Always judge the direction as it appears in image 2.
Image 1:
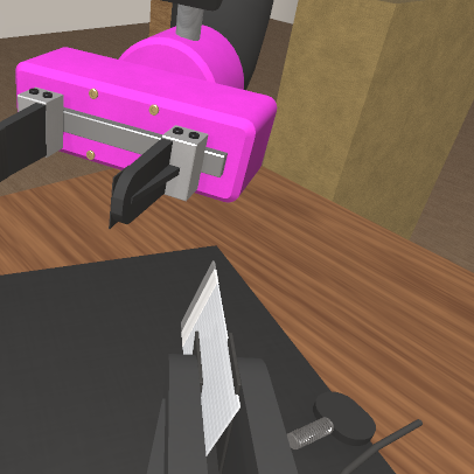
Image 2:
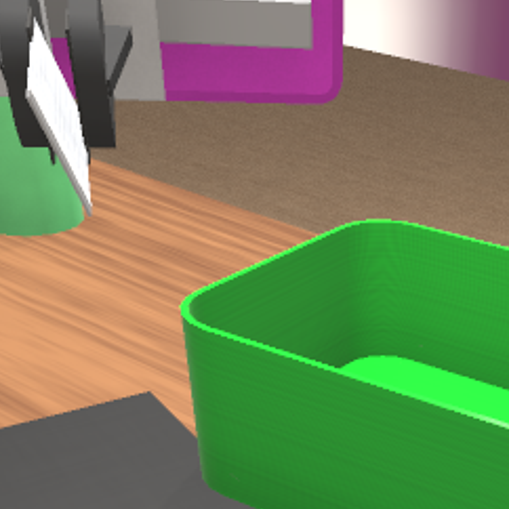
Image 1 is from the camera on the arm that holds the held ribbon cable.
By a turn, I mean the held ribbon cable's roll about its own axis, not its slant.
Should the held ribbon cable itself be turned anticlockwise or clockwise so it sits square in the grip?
clockwise
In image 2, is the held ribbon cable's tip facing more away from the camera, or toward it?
toward
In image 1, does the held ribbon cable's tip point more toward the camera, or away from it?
away
